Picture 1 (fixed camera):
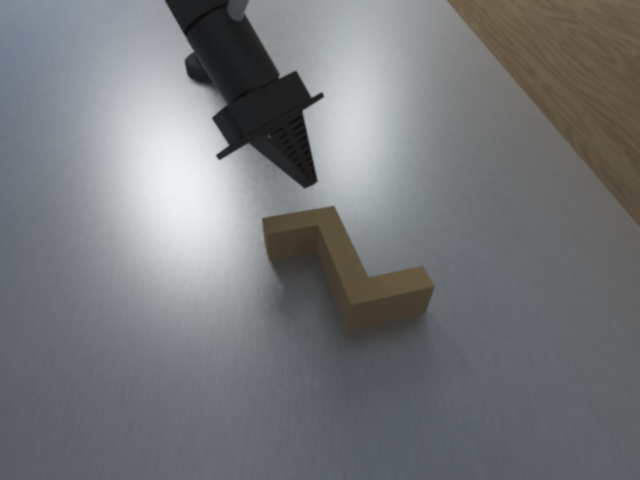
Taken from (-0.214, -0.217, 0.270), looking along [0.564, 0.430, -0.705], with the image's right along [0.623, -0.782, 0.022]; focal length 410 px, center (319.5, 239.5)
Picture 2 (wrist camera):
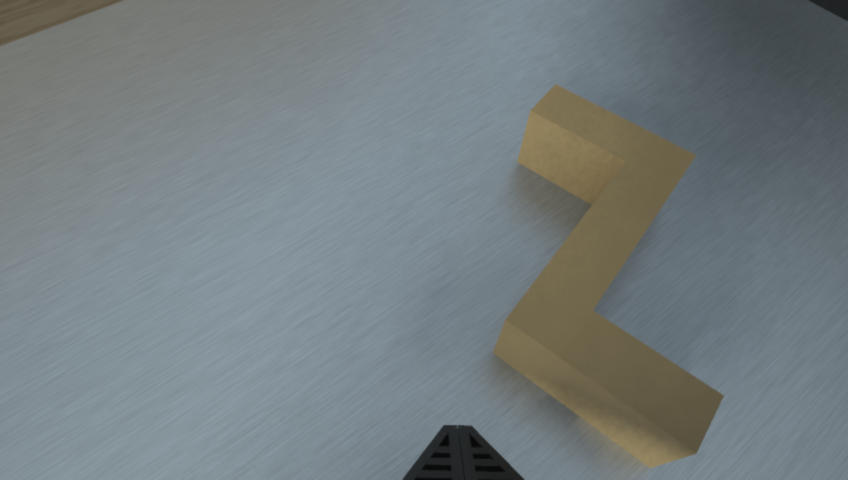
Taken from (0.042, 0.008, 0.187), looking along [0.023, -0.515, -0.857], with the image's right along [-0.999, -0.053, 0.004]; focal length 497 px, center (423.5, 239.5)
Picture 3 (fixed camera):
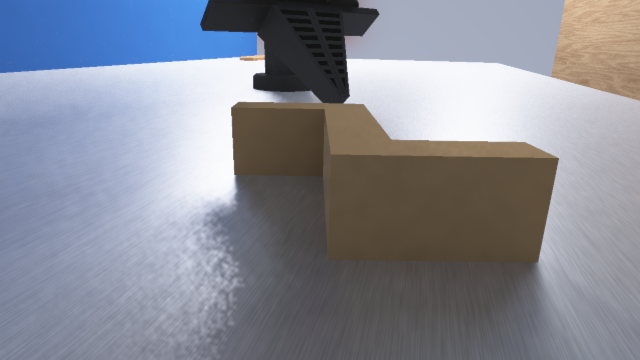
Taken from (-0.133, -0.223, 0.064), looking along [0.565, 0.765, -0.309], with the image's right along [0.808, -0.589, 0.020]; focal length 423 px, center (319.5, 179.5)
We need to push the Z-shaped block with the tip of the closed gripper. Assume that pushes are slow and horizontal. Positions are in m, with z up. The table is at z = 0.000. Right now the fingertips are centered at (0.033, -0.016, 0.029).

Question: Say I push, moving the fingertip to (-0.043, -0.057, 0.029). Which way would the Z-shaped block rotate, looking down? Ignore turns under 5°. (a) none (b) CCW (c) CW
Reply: b

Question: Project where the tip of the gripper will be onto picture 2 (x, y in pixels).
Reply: (683, 329)

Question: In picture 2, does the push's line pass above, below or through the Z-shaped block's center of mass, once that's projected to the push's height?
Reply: Below it
